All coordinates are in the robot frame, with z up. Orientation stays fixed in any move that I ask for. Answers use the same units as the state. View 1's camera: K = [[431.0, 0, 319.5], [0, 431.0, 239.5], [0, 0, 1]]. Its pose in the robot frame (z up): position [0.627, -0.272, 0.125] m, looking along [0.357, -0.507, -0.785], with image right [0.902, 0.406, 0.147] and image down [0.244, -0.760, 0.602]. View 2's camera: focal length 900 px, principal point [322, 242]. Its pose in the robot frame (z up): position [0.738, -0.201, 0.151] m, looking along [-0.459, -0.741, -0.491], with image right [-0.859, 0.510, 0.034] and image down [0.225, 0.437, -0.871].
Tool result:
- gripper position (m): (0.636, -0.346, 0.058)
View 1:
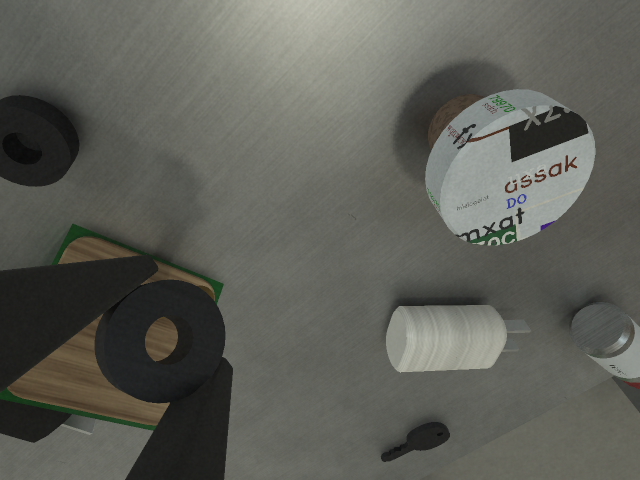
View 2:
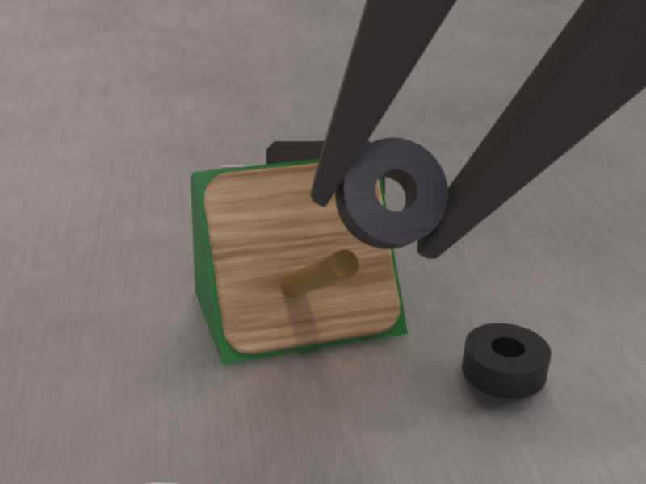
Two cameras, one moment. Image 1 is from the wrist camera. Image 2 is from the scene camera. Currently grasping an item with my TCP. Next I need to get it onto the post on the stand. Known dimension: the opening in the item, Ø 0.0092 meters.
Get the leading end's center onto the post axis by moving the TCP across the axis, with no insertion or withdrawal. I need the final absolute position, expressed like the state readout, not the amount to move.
(0.646, -0.341, 0.048)
